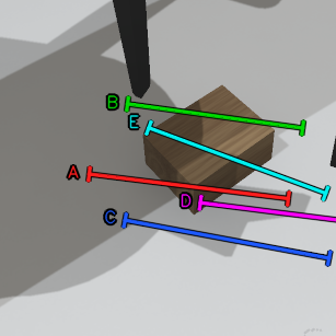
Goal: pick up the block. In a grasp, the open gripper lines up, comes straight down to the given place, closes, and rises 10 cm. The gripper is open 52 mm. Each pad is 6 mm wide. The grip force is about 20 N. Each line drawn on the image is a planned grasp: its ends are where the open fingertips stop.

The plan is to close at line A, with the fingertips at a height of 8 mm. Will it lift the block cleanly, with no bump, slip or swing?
No.
